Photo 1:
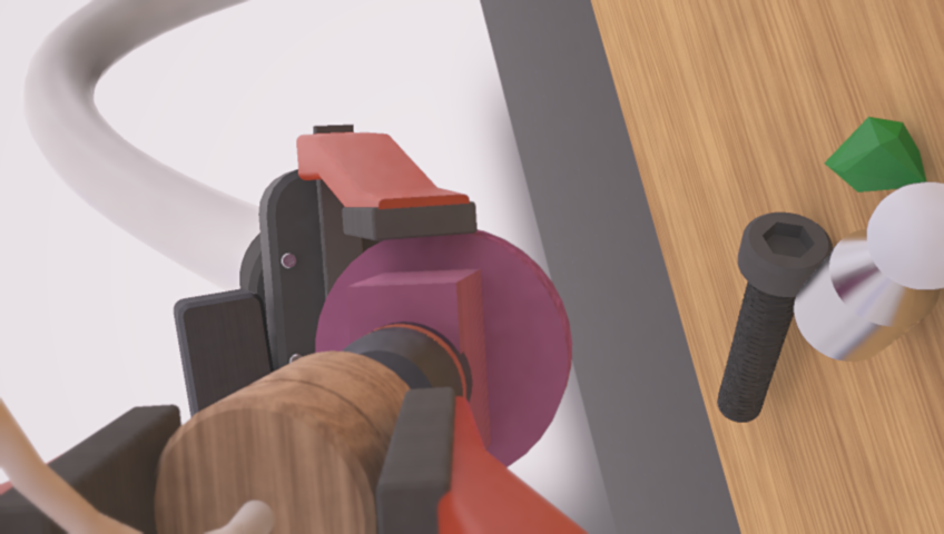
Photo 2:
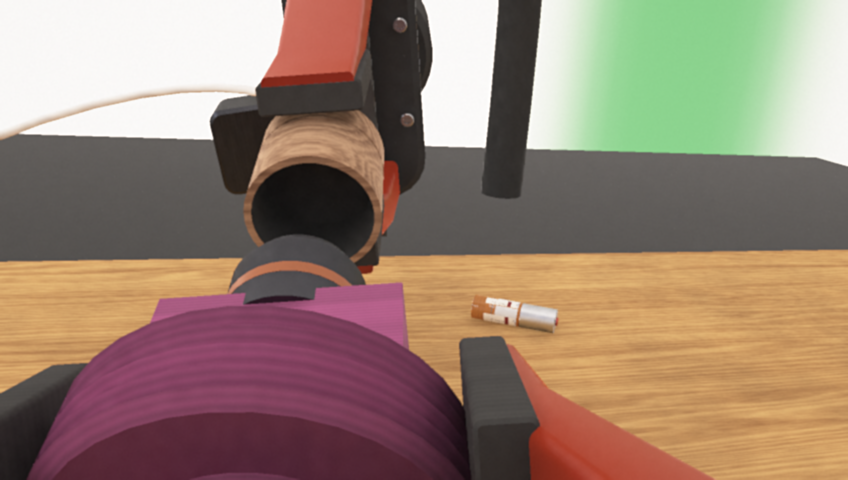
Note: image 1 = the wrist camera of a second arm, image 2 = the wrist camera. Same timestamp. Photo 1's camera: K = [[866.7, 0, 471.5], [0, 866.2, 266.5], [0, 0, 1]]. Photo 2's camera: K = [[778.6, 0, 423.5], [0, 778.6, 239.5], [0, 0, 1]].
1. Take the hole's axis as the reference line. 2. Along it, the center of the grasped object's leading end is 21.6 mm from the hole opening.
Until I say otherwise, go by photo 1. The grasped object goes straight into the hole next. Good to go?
Yes. It's lined up and straight, so guide it straight in.
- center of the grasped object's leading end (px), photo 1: (380, 407)
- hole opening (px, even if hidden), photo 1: (339, 445)
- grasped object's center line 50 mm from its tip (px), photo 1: (444, 351)
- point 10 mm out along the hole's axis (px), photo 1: (360, 426)
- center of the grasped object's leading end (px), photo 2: (301, 279)
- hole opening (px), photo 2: (313, 216)
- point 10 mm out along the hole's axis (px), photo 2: (308, 244)
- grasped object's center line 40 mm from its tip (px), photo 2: (274, 447)
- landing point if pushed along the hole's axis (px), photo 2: (312, 216)
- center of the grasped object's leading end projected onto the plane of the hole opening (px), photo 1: (338, 444)

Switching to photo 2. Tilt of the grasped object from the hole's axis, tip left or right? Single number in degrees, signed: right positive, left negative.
0
